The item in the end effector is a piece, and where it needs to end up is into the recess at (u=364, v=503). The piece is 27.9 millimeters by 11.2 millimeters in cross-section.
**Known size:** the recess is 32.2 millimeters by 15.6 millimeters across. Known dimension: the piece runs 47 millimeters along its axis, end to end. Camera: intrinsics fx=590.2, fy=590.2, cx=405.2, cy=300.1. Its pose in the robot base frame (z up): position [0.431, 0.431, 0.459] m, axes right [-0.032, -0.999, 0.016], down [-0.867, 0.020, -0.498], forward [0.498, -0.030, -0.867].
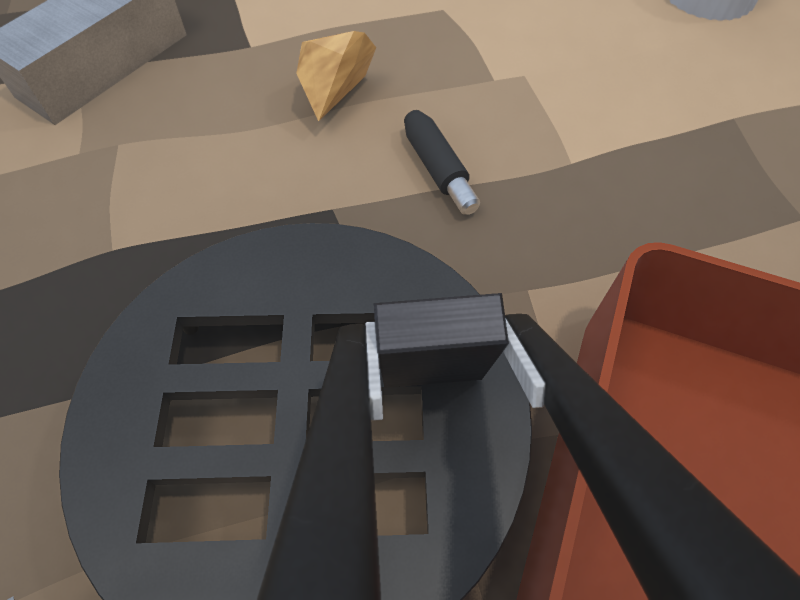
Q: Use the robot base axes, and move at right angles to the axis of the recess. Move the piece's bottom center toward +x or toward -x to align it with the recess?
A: -x
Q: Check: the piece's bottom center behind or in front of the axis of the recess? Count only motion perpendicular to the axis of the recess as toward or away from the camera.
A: Behind
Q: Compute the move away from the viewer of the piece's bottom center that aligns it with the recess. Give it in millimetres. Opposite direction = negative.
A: -38.7
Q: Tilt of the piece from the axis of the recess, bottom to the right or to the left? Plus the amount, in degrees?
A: Right, 1°
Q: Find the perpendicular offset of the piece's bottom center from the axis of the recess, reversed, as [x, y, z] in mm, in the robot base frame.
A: [-37.7, 19.1, 0.0]
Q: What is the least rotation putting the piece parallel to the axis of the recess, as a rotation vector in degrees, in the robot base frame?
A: [1, 13, 0]
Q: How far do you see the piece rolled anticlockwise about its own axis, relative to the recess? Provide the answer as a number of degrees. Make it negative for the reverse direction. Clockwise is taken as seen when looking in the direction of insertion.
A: 3
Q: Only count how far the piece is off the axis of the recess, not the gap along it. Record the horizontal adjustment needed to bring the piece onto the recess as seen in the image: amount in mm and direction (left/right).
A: 17.2 mm left
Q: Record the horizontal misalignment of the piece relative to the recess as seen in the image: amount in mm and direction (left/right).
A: 17.2 mm right
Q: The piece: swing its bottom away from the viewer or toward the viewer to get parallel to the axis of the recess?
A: Toward
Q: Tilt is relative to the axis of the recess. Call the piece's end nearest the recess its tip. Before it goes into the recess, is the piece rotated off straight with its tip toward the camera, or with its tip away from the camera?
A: It's rotated with its tip away from the camera.
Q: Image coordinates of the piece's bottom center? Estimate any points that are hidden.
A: x=431, y=364
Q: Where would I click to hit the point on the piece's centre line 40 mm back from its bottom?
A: x=438, y=330
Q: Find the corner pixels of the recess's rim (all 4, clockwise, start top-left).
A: x=303, y=475, x=425, y=471, x=428, y=534, x=300, y=538
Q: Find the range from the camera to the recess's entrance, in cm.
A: 16.1 cm
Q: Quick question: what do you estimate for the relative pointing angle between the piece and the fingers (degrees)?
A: 40°
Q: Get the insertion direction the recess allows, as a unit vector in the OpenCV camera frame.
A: [-0.02, 0.50, 0.87]
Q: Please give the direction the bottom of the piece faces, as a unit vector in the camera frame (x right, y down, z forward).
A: [0.00, 0.30, 0.96]
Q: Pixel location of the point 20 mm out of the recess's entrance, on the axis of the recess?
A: x=361, y=486
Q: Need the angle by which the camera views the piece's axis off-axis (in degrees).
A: 11°
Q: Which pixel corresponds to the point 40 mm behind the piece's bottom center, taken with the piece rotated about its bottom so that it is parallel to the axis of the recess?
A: x=440, y=294
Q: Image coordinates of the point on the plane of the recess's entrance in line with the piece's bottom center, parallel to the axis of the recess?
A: x=430, y=367
